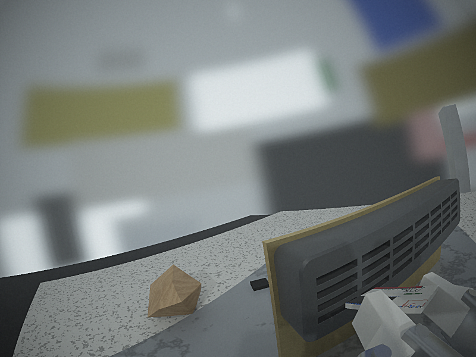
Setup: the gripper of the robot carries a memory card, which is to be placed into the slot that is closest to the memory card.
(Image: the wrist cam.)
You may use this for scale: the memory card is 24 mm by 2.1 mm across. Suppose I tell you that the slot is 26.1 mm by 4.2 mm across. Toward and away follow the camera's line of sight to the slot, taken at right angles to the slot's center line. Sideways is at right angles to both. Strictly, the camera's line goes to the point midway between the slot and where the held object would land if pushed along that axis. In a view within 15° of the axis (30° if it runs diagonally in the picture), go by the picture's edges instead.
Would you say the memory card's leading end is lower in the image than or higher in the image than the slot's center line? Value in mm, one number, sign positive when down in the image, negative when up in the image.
0.0
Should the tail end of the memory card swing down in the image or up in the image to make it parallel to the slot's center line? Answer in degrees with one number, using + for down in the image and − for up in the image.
18
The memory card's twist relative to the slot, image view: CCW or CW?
CW
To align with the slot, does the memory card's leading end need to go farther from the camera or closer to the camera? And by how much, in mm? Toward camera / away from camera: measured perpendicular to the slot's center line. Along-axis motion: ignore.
0.0 mm
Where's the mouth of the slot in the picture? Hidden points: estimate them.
(339, 285)
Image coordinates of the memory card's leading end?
(361, 297)
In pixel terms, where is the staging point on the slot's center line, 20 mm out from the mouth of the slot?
(368, 300)
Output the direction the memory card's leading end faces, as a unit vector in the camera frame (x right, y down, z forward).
[-0.38, 0.31, 0.87]
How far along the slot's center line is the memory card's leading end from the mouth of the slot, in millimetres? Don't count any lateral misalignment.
15.7 mm
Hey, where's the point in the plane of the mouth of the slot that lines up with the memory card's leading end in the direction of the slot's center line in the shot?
(339, 285)
